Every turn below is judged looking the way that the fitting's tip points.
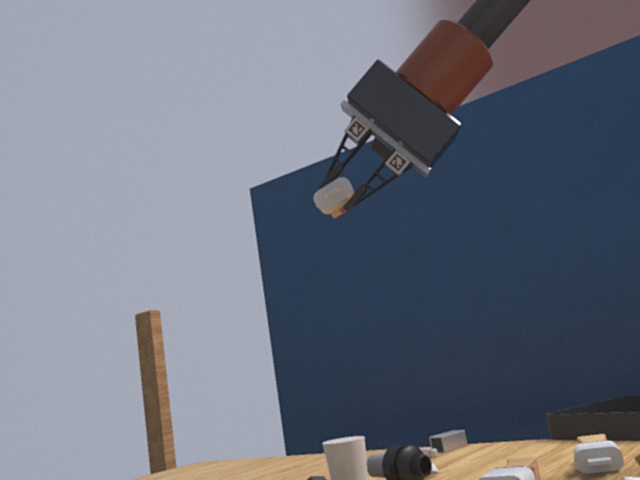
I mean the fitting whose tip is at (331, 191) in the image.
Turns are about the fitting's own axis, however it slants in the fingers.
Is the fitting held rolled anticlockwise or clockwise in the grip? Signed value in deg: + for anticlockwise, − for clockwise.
17.8

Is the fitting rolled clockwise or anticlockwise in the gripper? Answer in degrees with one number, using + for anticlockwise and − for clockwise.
17.8
